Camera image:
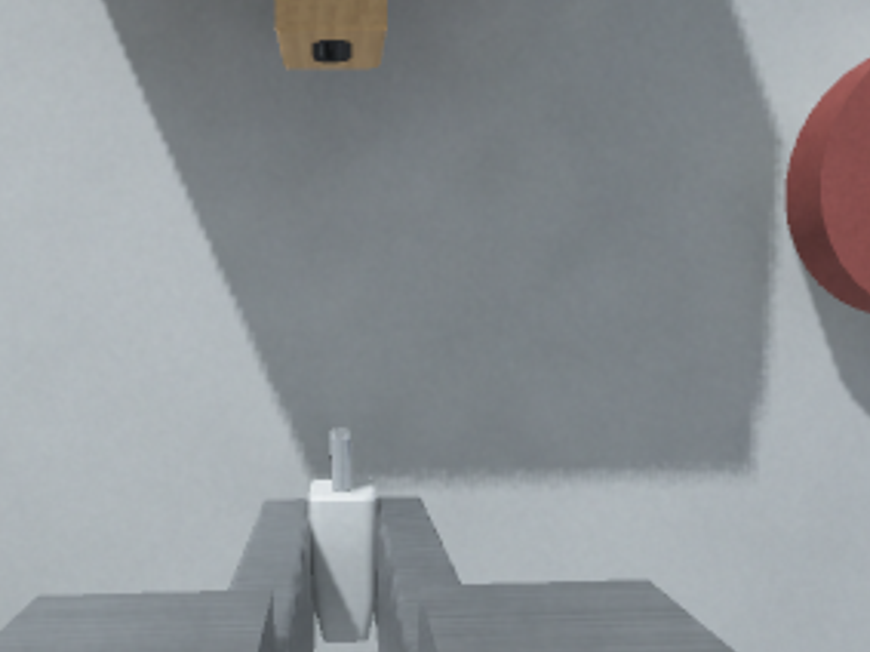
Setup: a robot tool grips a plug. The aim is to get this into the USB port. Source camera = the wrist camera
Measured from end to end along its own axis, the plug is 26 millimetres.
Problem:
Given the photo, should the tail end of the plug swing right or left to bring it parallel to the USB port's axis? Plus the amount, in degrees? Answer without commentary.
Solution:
0.0°

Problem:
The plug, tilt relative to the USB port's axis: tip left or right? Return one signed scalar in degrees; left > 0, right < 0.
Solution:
0.0

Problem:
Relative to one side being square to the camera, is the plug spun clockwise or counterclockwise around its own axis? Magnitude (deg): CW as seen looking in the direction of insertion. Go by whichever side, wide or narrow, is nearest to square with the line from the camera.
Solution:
clockwise, 0.1°
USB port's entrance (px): (332, 51)
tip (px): (340, 432)
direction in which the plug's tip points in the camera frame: [-0.02, -0.97, -0.24]
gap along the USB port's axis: 44.0 mm
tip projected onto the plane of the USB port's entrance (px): (331, 51)
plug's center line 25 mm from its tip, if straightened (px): (345, 621)
